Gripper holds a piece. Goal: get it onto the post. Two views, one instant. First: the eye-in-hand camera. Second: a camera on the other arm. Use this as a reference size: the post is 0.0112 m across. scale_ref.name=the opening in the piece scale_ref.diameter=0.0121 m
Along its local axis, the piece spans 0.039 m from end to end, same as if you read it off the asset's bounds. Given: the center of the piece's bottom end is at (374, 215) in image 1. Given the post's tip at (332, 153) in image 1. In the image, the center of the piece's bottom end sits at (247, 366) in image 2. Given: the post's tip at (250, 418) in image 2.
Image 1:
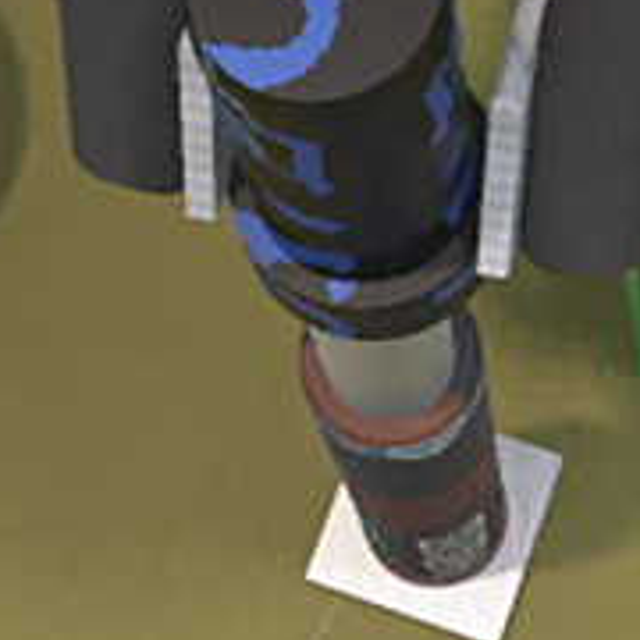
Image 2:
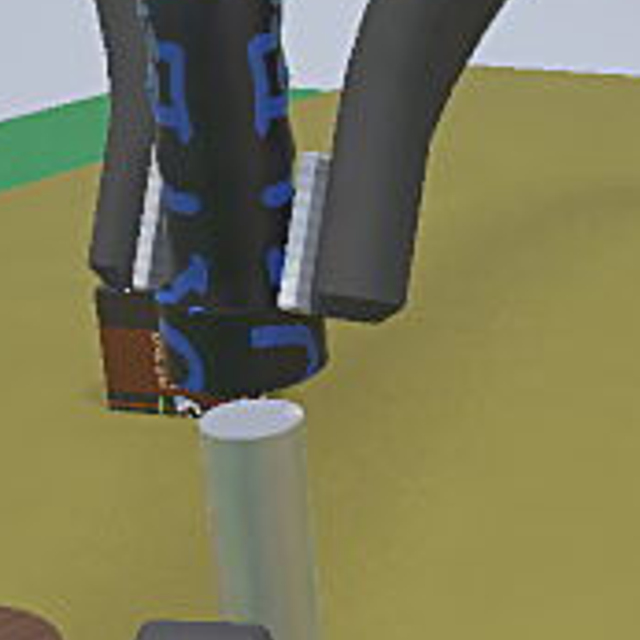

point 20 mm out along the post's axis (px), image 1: (302, 47)
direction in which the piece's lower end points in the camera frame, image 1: [0.06, 0.29, 0.96]
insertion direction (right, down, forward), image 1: [0.06, 0.29, 0.96]
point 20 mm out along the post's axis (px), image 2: (232, 238)
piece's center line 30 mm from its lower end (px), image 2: (217, 69)
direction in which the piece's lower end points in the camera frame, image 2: [0.06, 0.94, 0.33]
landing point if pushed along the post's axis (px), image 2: (255, 446)
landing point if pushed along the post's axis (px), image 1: (384, 253)
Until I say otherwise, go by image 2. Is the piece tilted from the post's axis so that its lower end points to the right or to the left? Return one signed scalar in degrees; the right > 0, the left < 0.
0
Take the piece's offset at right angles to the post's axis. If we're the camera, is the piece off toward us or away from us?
toward us
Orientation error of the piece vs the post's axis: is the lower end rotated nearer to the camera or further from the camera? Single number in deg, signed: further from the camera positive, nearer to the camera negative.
0
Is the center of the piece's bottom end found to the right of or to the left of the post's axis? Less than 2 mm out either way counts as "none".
none
